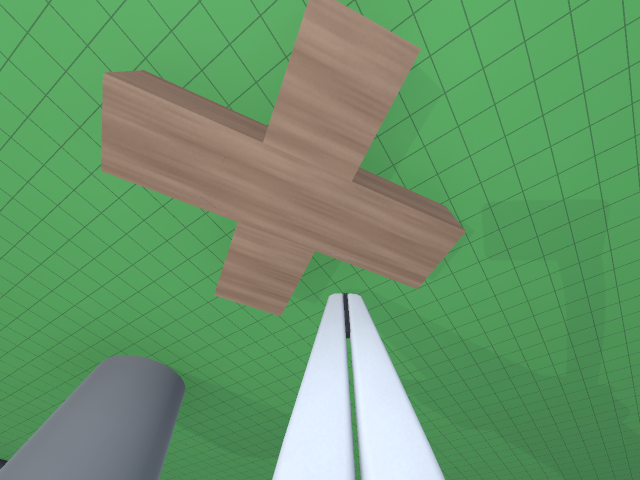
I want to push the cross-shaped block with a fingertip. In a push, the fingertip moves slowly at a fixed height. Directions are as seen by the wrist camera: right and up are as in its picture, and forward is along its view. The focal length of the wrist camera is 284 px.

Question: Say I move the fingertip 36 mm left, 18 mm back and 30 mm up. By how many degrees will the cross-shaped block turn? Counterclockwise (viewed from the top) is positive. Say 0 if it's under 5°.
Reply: -27
